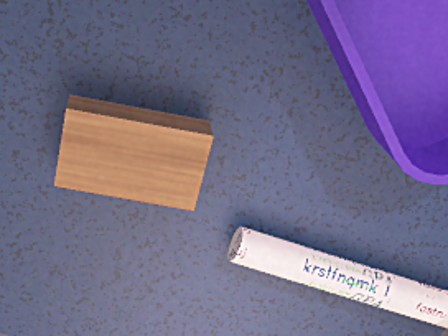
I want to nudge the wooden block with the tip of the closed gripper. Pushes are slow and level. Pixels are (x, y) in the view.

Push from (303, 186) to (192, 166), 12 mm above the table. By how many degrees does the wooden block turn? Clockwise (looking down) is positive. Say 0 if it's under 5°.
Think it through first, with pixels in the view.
In the view, it goes mostly left.
The center of mass is at (132, 153).
The push's line passes through the center of mass.
Pushing left, through the center of mass, slides it with almost no turn.
Answer: 0
